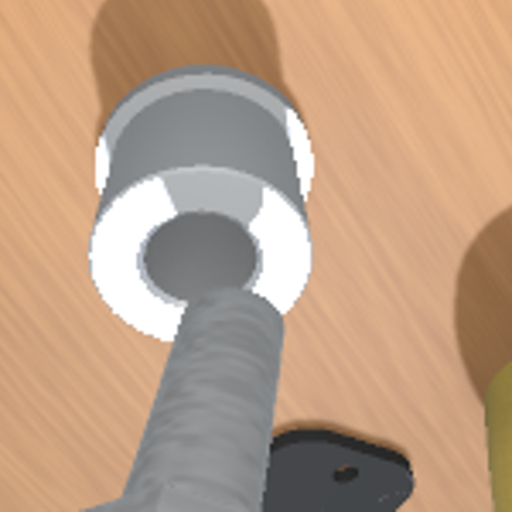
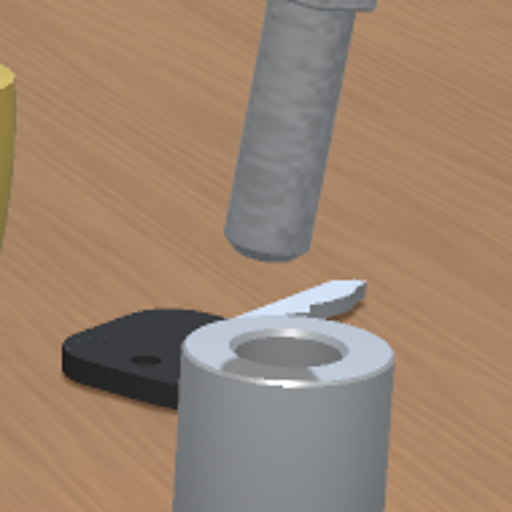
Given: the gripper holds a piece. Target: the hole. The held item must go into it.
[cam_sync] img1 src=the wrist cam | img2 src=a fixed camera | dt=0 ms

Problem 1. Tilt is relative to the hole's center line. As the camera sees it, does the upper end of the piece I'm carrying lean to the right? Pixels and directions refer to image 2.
Yes
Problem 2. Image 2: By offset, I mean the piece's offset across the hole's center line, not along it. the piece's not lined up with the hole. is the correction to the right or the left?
to the right
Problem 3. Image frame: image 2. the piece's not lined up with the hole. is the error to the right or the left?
to the left
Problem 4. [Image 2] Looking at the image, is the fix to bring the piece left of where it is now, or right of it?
The fix is to bring it right.
